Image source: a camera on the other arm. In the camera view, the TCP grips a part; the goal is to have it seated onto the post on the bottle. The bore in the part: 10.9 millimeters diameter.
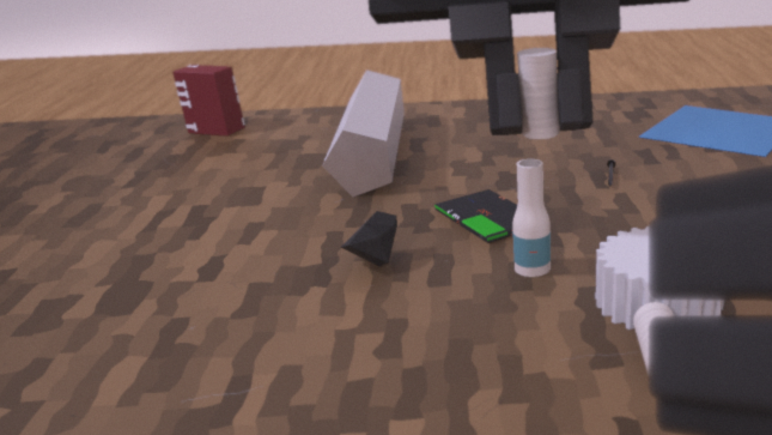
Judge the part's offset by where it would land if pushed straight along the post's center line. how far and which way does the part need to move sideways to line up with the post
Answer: 4.5 mm left

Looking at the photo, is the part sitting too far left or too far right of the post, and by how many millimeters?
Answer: Too far right, 4.5 mm

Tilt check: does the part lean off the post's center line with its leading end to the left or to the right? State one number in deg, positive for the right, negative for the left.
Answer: +2

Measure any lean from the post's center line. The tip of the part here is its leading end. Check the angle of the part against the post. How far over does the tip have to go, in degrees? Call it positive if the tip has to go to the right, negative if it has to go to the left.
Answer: -2°

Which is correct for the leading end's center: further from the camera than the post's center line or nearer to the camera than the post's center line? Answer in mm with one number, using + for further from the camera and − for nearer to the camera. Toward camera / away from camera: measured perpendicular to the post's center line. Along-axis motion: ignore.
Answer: -0.7

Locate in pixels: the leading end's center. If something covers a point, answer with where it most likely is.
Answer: [541, 133]

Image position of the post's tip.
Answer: [529, 163]

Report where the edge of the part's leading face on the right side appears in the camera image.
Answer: [559, 132]

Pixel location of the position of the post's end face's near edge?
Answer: [529, 167]

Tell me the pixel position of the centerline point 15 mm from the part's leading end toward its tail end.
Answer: [538, 93]

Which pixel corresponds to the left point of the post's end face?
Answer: [516, 163]

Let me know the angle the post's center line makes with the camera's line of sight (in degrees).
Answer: 70°

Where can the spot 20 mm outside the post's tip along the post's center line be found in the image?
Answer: [528, 111]

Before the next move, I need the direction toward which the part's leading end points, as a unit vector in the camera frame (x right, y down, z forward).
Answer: [0.06, 0.86, 0.50]

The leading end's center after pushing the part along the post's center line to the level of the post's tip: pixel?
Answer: [541, 163]
